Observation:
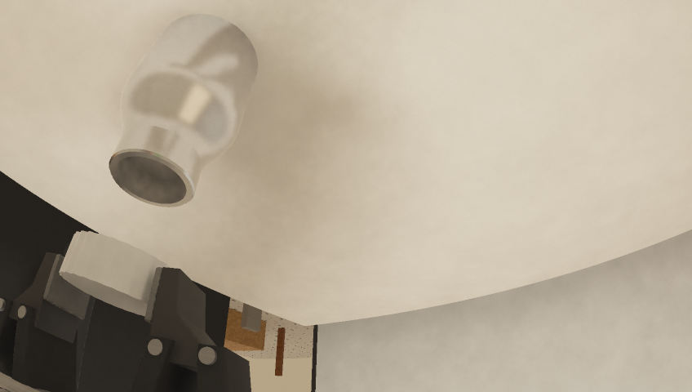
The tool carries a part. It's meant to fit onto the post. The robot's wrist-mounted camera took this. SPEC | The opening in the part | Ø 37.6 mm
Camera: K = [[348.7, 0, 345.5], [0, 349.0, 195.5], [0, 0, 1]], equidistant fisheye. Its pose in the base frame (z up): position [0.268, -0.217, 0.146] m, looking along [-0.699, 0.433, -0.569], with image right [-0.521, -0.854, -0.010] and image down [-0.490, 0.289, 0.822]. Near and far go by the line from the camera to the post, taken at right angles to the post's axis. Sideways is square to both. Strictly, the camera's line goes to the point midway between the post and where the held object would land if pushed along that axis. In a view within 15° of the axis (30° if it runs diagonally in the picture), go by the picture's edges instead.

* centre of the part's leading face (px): [126, 261]
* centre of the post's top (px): [150, 182]
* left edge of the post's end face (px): [110, 164]
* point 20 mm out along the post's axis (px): [133, 228]
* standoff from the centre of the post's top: 29.3 mm
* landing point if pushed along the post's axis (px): [149, 192]
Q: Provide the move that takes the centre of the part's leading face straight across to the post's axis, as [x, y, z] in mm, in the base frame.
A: [3.7, -6.9, 0.0]
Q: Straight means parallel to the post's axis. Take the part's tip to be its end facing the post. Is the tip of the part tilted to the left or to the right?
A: The tip is tilted to the right.
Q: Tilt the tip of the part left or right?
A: Left
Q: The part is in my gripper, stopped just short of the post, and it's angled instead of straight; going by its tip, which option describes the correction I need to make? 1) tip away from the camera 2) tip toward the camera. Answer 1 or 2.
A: 1
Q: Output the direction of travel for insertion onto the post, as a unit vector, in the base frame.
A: [0.00, 0.00, -1.00]
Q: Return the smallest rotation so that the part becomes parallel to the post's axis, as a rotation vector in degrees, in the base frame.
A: [5, -2, 0]
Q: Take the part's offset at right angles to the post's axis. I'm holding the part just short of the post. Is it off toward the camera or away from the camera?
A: It's off away from the camera.
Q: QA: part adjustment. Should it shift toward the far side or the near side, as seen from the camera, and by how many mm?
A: Near side, 7.8 mm
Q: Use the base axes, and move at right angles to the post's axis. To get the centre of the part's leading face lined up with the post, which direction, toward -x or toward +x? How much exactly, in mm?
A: +x, 3.7 mm
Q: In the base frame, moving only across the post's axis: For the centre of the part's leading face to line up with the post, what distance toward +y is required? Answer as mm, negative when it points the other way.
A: -6.9
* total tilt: 5 deg
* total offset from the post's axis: 7.9 mm
